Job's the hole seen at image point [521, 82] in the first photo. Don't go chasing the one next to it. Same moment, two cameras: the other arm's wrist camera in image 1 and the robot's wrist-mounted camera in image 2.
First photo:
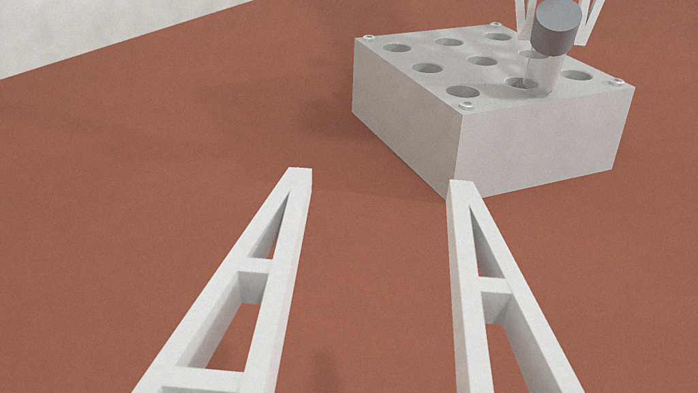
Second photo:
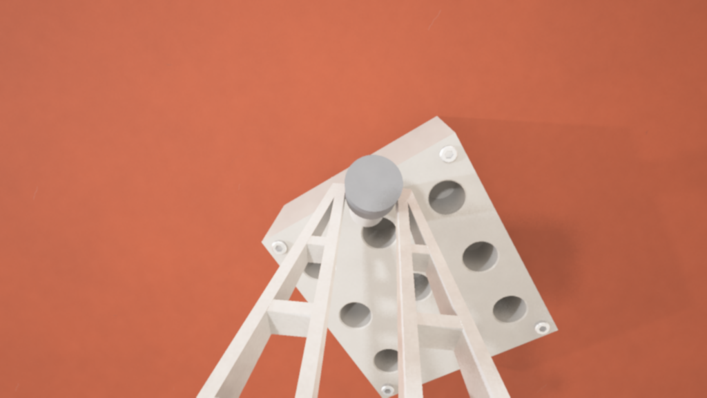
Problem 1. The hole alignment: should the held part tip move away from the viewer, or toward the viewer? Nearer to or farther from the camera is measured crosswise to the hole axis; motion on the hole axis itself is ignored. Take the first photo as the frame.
Away
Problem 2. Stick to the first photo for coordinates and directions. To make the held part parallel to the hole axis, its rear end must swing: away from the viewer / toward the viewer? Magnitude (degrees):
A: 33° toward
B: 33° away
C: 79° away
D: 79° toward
B
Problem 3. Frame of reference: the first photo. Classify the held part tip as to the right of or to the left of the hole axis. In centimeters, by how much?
0.71 cm right
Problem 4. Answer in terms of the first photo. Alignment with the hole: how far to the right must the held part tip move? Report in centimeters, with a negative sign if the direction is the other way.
-0.71
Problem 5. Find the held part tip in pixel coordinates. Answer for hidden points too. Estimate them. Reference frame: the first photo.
[539, 83]
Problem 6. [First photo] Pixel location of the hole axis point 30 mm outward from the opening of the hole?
[534, 11]
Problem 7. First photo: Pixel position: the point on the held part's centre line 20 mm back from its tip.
[548, 52]
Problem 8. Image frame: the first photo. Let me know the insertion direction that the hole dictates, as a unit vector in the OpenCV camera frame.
[-0.03, 0.85, 0.52]
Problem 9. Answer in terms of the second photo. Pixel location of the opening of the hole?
[379, 233]
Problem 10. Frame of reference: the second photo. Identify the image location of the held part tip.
[367, 210]
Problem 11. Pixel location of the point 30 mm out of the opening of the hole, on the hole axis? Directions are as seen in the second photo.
[380, 275]
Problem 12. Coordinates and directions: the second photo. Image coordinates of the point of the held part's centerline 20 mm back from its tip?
[369, 199]
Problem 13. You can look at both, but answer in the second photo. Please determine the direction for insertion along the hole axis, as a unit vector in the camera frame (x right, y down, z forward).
[0.05, -0.36, 0.93]
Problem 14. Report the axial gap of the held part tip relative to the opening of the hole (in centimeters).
0.43
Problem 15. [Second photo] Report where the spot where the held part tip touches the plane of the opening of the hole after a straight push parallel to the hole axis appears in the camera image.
[367, 205]
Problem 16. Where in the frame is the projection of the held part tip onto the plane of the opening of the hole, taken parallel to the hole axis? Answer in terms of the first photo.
[537, 93]
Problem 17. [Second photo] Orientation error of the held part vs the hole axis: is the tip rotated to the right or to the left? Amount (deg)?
4° left
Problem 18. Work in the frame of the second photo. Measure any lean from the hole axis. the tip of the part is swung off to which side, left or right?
left
